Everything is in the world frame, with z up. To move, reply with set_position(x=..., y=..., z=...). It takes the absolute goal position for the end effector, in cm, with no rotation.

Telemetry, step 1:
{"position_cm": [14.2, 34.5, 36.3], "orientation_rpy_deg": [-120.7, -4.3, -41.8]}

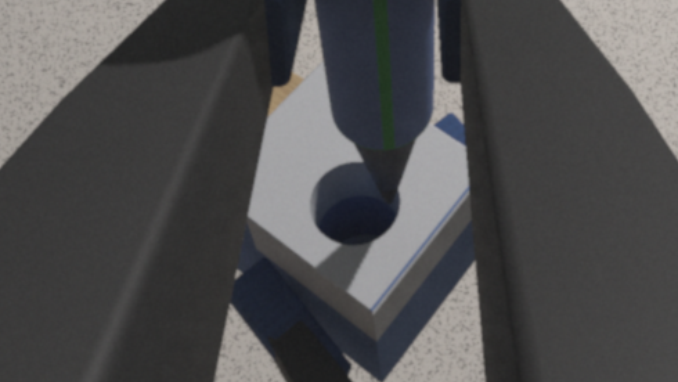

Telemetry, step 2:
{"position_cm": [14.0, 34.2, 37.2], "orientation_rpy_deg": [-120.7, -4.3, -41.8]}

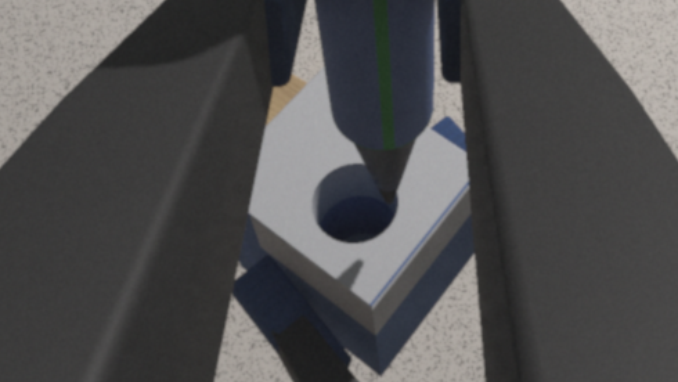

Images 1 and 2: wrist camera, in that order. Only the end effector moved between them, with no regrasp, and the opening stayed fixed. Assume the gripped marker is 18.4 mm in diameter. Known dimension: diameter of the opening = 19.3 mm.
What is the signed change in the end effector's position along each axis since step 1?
[-0.2, -0.3, 0.9]
